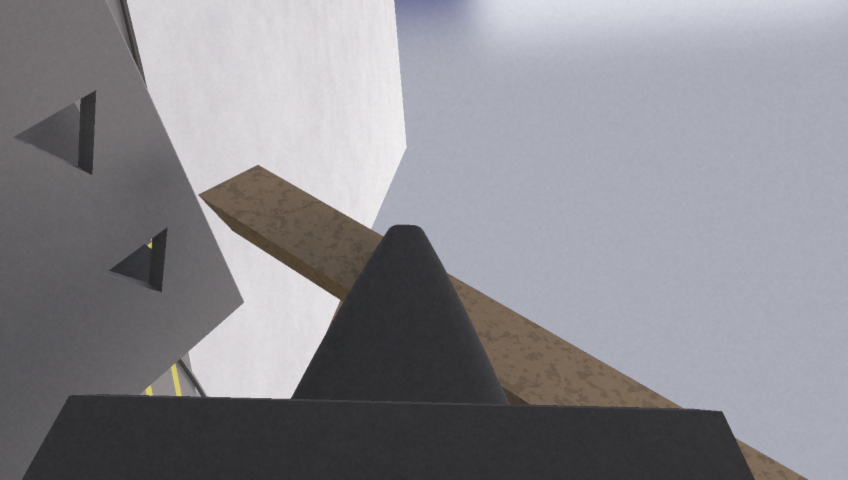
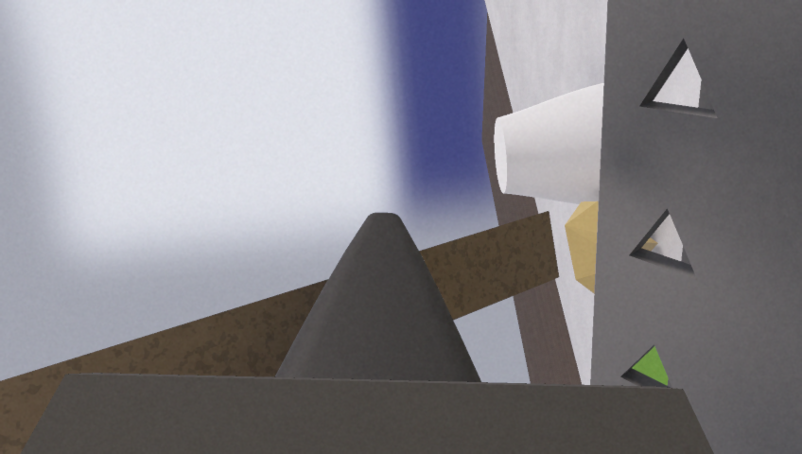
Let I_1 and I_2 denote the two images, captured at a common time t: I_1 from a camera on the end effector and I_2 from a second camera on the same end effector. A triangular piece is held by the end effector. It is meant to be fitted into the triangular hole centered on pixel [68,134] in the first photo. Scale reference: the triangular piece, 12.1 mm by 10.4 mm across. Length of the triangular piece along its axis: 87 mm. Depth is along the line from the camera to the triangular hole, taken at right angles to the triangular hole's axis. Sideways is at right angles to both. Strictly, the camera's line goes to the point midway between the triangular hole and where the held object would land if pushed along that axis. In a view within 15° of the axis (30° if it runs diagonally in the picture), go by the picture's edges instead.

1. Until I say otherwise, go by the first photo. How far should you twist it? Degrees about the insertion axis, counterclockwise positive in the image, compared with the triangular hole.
+13
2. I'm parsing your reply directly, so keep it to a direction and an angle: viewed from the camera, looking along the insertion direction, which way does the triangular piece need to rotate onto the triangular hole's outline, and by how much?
counterclockwise 13°
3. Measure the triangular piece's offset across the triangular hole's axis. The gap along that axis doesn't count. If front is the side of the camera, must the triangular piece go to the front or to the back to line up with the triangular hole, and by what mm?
To the front, 11.3 mm.
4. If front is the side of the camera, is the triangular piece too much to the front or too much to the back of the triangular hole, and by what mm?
Too much to the back, 11.3 mm.
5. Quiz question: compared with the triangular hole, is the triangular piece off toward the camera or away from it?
Away from it
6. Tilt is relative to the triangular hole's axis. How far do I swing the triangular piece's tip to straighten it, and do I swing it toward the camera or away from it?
6°, away from the camera
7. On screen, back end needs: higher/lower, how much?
Higher, 2°
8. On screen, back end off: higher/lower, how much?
Lower, 2°
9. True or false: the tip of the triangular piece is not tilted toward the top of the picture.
False
